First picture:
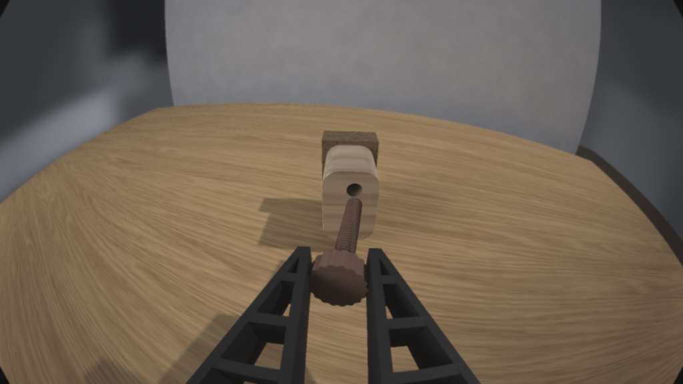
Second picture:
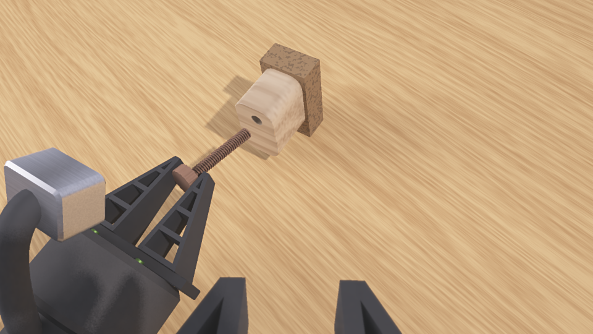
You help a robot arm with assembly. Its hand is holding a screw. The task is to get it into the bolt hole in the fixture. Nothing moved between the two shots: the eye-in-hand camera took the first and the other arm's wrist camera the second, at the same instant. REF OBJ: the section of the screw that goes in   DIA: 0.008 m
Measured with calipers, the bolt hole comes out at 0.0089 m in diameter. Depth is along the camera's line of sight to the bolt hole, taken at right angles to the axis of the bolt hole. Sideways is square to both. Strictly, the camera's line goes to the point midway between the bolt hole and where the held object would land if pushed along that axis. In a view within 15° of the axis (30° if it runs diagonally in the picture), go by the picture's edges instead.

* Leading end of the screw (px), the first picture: (354, 203)
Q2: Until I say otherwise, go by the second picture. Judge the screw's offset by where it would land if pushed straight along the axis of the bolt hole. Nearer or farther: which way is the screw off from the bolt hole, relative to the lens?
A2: Farther
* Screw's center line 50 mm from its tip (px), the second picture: (189, 178)
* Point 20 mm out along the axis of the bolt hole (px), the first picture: (356, 213)
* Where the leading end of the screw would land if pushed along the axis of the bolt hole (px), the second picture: (256, 121)
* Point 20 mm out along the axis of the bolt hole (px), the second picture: (239, 141)
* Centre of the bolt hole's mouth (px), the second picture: (256, 120)
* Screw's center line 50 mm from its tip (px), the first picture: (339, 275)
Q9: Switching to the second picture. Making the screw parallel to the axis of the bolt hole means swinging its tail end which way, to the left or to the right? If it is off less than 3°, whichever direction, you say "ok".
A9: Right
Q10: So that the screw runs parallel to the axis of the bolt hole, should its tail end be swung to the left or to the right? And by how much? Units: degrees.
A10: Right, 11°
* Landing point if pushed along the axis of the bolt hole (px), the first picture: (353, 191)
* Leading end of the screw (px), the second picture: (247, 132)
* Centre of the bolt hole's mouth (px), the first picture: (354, 190)
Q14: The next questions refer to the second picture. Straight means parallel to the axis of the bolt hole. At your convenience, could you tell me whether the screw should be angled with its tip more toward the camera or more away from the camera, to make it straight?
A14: Toward
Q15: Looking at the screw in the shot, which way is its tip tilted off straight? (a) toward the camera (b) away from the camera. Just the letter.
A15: b
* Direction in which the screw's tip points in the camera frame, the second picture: [0.65, -0.59, 0.48]
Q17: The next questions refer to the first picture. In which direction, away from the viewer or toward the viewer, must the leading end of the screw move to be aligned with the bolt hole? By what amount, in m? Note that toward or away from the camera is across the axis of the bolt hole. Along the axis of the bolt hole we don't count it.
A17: Toward, 0.0008 m
